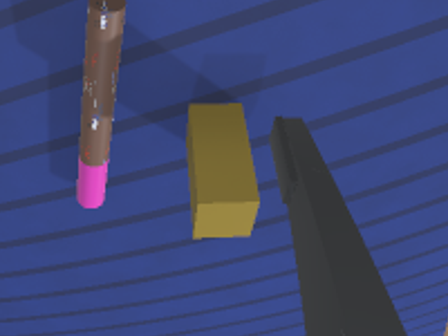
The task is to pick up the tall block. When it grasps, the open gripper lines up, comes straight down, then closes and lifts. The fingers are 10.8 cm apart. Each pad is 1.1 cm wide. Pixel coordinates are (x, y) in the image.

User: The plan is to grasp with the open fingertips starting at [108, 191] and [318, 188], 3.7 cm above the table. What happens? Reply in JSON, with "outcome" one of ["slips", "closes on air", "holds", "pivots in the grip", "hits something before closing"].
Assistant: {"outcome": "holds"}
